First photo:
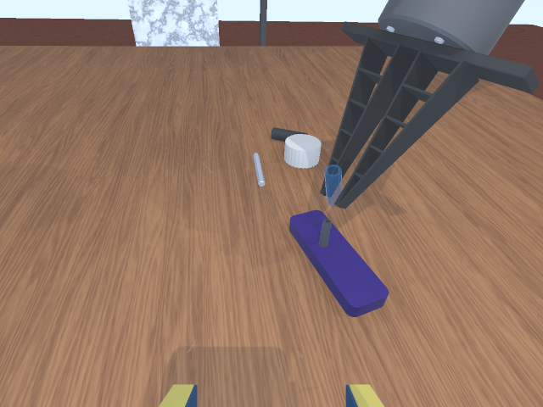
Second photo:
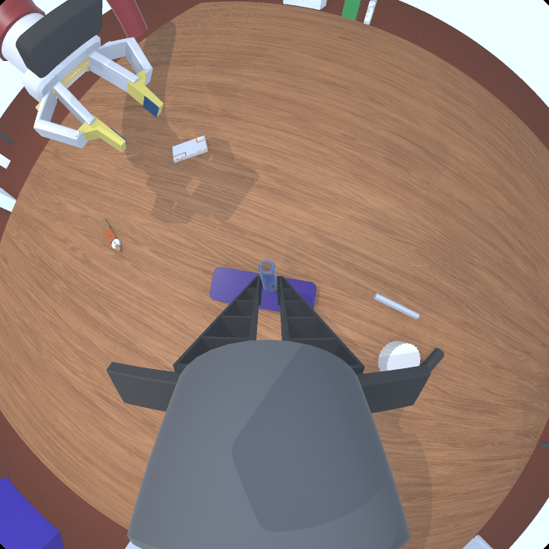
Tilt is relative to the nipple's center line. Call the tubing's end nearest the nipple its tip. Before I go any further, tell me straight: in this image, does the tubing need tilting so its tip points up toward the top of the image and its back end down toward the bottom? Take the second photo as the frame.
Yes
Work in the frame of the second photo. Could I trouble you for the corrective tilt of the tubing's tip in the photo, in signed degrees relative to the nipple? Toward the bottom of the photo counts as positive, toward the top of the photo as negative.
-17°
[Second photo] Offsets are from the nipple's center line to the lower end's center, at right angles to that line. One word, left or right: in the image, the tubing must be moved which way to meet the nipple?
right
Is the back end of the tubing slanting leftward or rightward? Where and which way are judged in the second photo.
It slants leftward.
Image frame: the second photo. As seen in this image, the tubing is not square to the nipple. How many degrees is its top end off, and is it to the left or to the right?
3 degrees, to the left
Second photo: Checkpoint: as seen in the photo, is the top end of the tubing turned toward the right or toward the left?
left
